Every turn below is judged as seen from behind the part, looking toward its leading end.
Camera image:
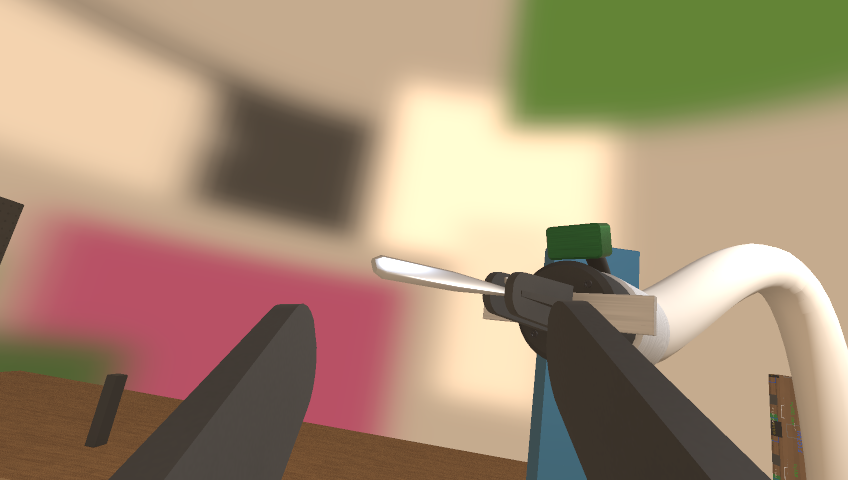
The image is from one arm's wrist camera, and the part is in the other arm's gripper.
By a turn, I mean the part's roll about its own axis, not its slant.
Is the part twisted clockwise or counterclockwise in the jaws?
clockwise
